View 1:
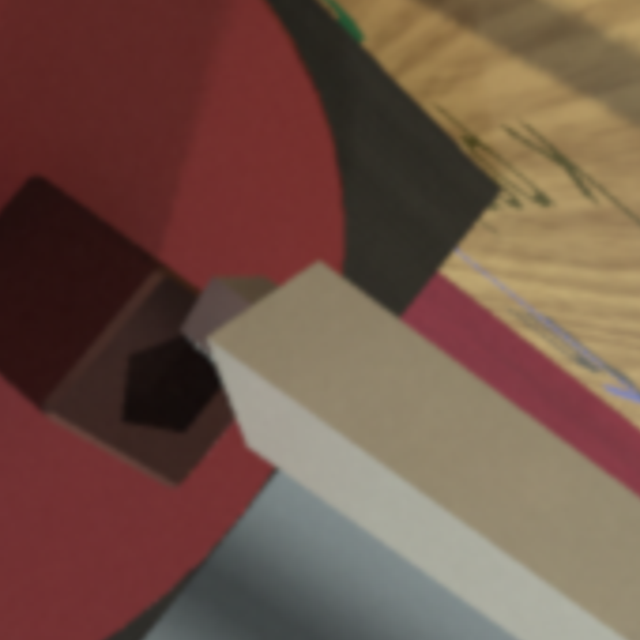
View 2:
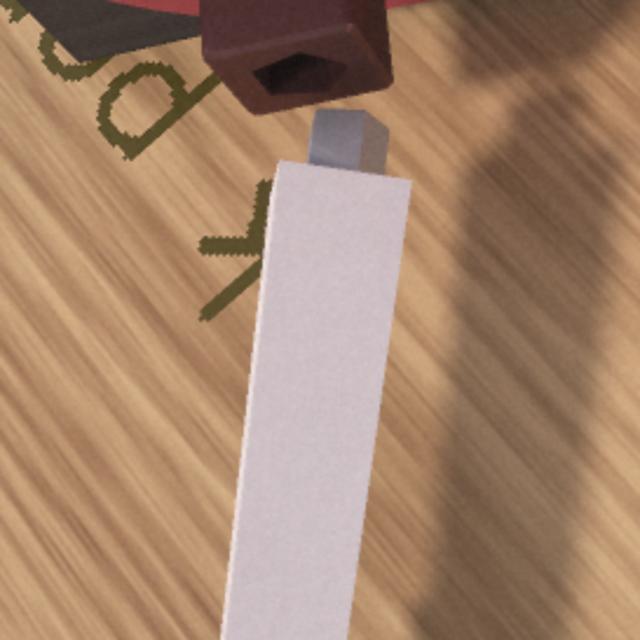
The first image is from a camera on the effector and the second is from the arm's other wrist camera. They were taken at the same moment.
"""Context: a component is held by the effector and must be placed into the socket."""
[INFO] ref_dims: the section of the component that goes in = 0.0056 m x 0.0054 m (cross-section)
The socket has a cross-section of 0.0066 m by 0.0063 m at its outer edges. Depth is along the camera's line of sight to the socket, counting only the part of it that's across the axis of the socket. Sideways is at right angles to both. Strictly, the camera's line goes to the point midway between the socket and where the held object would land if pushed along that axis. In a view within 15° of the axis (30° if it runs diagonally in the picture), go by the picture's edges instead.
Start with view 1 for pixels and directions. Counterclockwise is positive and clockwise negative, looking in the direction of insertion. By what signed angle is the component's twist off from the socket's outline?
-24°
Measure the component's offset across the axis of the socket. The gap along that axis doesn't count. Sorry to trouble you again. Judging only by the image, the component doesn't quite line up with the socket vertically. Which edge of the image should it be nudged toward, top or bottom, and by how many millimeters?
Bottom, 5 mm
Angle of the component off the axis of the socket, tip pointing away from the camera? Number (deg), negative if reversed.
-12
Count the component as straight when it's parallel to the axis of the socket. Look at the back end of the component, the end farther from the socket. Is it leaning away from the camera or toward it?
Away
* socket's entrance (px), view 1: (173, 383)
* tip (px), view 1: (224, 312)
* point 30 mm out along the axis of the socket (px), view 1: (493, 639)
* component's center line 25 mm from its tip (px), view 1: (545, 545)
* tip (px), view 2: (347, 121)
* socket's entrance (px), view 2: (299, 75)
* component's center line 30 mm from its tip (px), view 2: (293, 551)
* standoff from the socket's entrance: 2 mm
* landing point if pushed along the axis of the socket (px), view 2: (345, 98)
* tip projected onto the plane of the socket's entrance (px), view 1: (208, 300)
